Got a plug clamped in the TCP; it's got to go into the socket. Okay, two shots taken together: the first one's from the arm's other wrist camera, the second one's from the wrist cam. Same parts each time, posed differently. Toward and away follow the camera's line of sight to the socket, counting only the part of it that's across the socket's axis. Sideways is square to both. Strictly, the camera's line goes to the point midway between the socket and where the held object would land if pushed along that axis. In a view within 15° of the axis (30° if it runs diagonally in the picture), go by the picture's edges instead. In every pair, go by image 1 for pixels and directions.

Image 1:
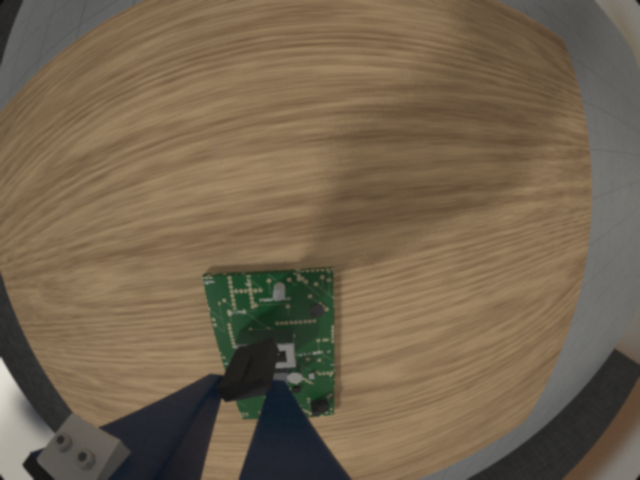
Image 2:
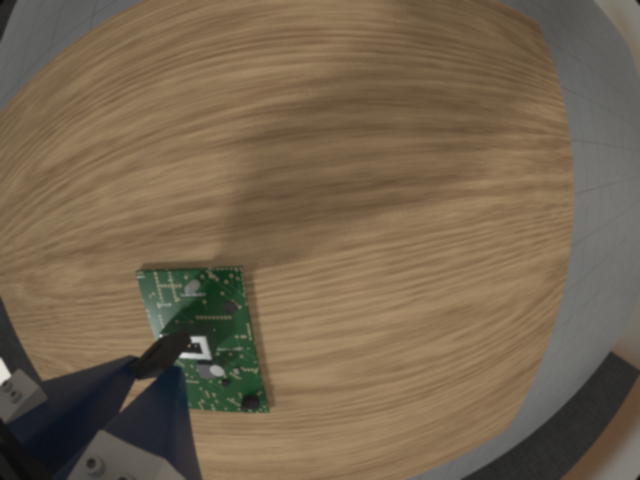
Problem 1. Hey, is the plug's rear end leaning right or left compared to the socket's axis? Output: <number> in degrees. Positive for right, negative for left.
-6
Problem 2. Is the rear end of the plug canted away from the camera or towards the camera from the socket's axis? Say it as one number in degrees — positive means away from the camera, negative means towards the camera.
-2
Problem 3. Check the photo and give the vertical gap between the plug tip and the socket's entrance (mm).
0.8 mm

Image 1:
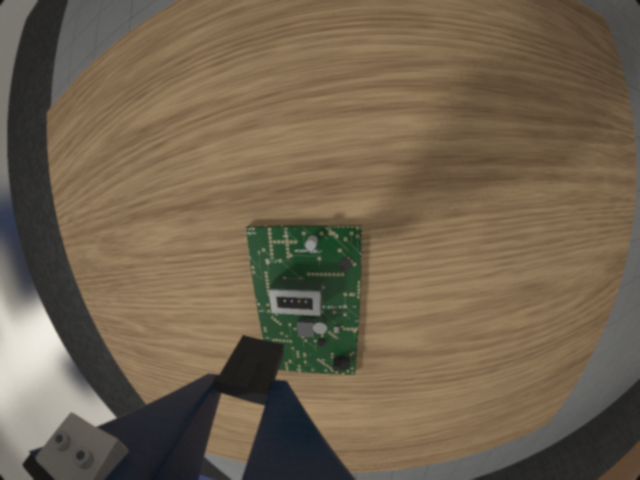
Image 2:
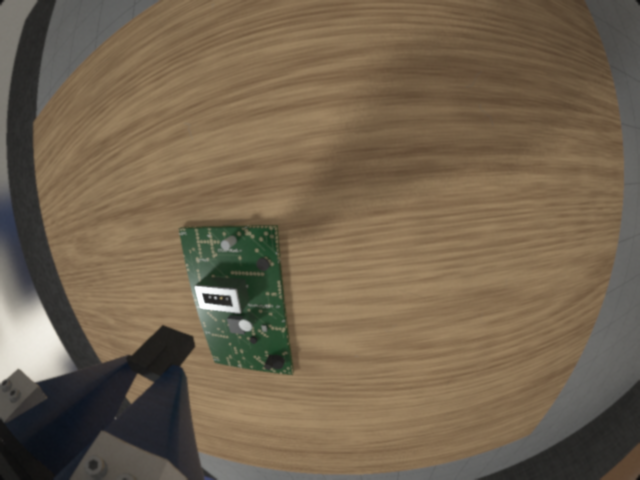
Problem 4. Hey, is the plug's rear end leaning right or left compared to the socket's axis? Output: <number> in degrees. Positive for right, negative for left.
0
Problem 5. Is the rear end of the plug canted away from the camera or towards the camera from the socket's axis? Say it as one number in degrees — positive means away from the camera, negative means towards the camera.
0
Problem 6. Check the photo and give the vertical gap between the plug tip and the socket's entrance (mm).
22.6 mm
